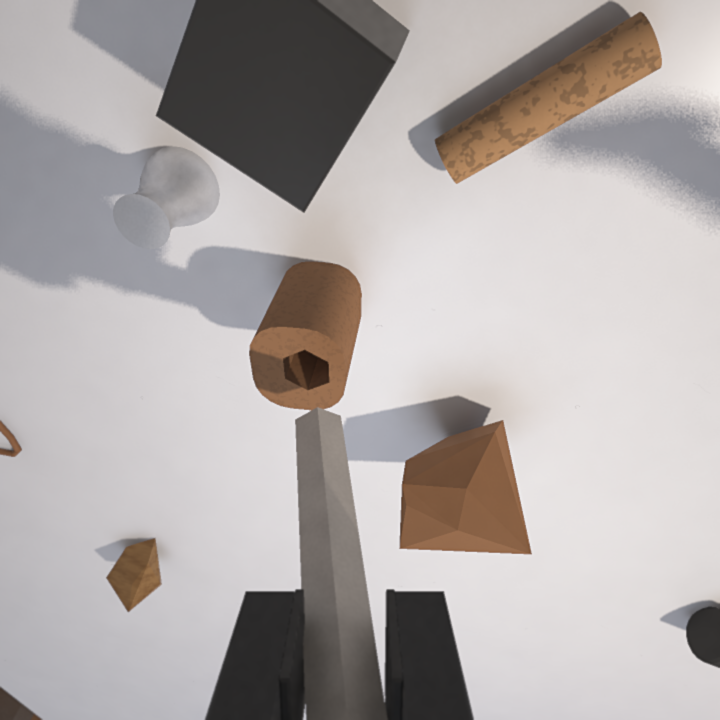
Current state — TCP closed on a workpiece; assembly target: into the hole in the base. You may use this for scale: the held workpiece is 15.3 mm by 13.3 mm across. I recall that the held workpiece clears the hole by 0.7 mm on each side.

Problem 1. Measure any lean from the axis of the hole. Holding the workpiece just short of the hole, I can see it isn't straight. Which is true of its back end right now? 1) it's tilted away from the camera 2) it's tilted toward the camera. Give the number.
2
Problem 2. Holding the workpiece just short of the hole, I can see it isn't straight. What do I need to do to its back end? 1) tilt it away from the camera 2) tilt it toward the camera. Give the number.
1
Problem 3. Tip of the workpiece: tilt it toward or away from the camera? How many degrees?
Toward, 9°
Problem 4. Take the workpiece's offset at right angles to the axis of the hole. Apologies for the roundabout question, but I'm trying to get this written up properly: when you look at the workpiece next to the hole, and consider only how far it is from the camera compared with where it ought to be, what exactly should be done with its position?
Move it closer to the camera
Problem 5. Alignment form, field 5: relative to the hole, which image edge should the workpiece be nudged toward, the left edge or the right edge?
Left edge
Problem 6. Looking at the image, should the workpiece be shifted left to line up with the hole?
Yes
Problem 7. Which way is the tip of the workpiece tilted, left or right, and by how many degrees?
Left, 13 degrees
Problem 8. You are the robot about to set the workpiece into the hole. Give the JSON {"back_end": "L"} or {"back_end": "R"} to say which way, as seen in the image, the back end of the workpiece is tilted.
{"back_end": "R"}
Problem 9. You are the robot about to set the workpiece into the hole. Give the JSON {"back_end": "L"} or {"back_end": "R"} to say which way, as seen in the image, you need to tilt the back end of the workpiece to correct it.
{"back_end": "L"}
